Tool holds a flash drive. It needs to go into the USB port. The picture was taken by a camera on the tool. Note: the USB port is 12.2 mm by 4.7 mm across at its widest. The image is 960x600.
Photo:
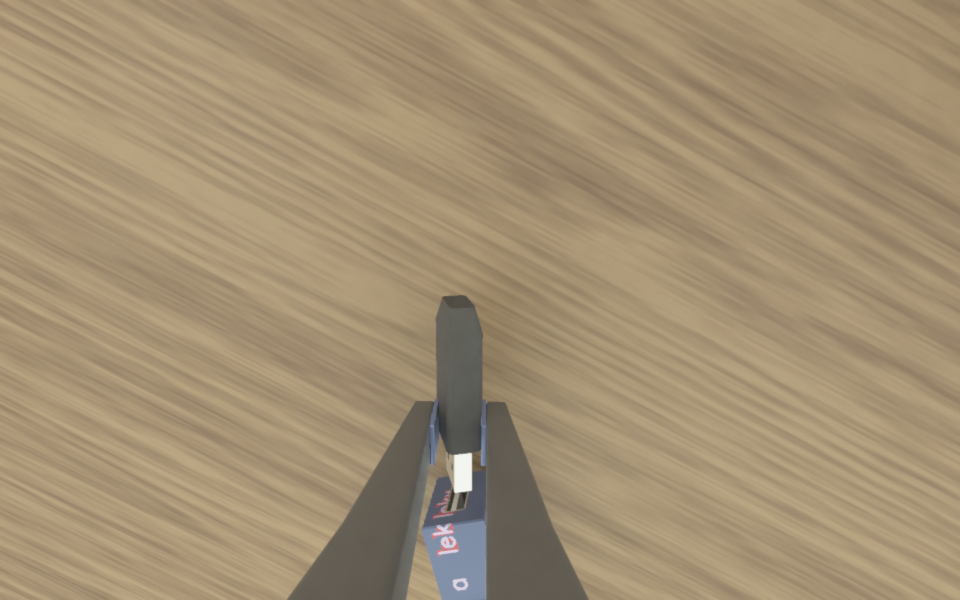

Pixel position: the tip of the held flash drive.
(458, 479)
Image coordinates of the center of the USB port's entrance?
(458, 496)
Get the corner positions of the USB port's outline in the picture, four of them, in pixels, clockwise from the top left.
(453, 485), (469, 482), (463, 508), (446, 511)
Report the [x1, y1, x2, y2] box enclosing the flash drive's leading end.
[446, 466, 472, 493]
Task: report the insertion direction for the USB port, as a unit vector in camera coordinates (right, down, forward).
[0.23, 0.95, 0.22]
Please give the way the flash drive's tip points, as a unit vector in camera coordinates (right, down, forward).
[-0.01, 0.97, 0.24]
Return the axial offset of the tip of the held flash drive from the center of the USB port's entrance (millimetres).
7.5
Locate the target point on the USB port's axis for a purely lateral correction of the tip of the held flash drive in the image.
(451, 472)
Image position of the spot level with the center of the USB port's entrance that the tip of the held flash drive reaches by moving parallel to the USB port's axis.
(465, 504)
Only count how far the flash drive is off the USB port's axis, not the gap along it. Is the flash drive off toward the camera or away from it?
toward
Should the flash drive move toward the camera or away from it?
away
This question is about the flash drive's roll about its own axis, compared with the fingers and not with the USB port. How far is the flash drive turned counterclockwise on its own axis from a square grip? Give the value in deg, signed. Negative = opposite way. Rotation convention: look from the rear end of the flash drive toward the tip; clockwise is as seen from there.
14
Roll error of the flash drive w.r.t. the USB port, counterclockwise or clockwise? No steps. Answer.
Counterclockwise
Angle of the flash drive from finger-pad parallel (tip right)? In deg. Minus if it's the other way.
0
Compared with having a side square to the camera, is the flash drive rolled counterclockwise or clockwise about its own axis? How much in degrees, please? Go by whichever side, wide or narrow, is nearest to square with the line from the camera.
11° counterclockwise
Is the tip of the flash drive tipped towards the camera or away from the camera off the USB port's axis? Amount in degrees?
4° away
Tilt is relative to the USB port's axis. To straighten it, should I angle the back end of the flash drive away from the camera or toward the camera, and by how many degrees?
Away from the camera, 4 degrees
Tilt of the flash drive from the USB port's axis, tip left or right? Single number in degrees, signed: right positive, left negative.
-13
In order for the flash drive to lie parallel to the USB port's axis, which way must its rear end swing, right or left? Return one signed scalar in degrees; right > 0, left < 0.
-13
